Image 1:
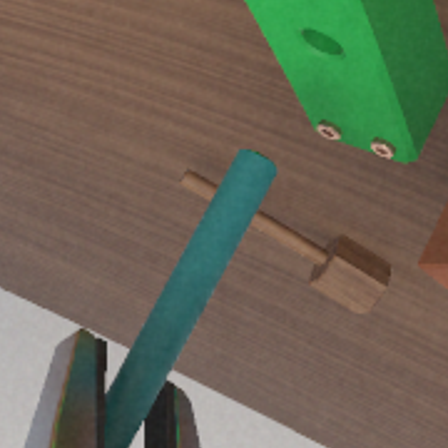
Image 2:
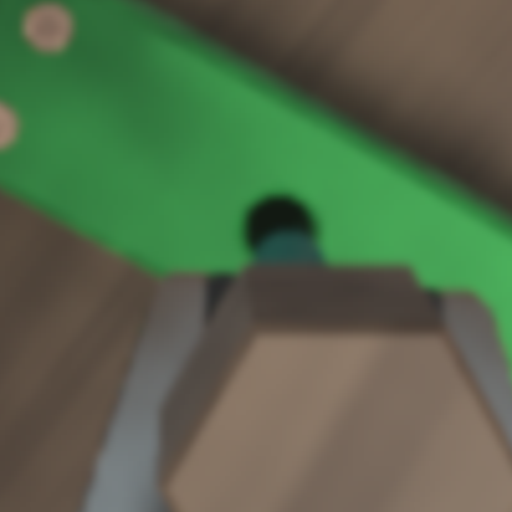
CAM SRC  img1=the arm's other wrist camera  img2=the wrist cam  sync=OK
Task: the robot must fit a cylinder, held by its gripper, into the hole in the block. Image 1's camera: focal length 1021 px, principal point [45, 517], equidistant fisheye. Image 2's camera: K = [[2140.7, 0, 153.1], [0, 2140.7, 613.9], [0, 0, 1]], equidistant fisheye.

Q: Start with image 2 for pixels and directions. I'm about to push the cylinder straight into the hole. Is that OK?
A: Yes. It's lined up and straight, so push it straight in.
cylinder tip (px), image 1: [258, 159]
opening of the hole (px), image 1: [320, 45]
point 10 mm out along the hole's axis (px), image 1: [290, 102]
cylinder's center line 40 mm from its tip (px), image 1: [116, 423]
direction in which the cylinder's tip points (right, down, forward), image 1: [0.48, -0.88, -0.09]
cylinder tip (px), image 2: [289, 269]
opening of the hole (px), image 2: [279, 230]
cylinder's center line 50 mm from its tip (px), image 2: [330, 423]
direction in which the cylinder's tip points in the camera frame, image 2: [0.02, -0.33, 0.94]
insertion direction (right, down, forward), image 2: [0.02, -0.33, 0.94]
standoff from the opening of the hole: 19 mm
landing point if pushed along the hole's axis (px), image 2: [279, 228]
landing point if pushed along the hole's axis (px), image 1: [319, 44]
